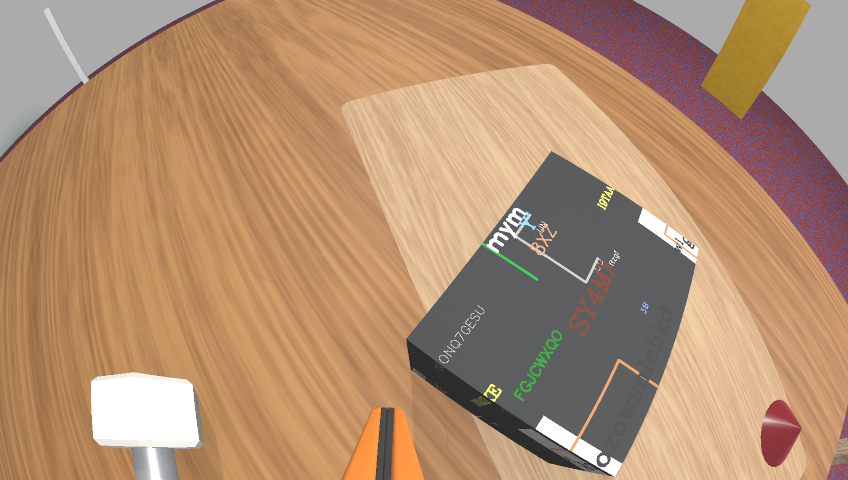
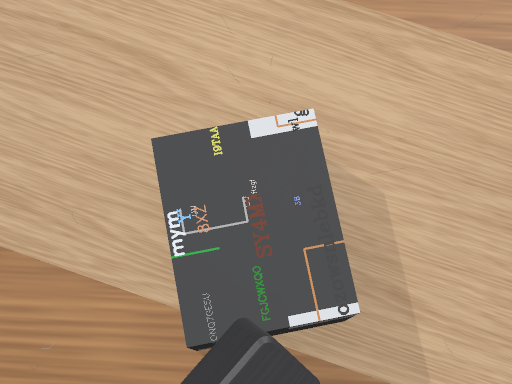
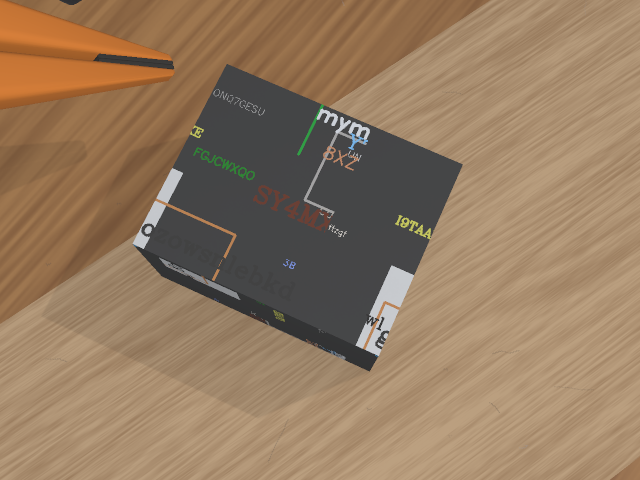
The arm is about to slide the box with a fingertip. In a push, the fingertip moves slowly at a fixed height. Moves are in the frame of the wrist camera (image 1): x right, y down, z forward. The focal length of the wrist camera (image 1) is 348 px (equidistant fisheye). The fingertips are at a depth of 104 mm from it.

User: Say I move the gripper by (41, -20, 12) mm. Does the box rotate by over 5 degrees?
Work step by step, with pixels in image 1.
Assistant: The push goes from (388, 412) to (506, 342).
In image 1, it goes mostly right.
The center of mass is at (558, 316). Projected to the push's height, it's at (585, 292).
The push's line passes through the center of mass.
Pushing right, through the center of mass, slides it with almost no turn.
Answer: No

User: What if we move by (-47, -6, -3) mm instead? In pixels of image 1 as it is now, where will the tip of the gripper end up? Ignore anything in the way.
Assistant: (251, 387)

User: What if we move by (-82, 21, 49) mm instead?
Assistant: (243, 388)

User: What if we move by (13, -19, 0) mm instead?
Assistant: (429, 359)

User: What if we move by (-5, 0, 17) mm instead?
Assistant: (379, 390)

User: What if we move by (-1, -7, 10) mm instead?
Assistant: (386, 380)

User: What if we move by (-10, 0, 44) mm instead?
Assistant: (374, 366)

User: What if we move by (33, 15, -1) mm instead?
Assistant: (487, 449)
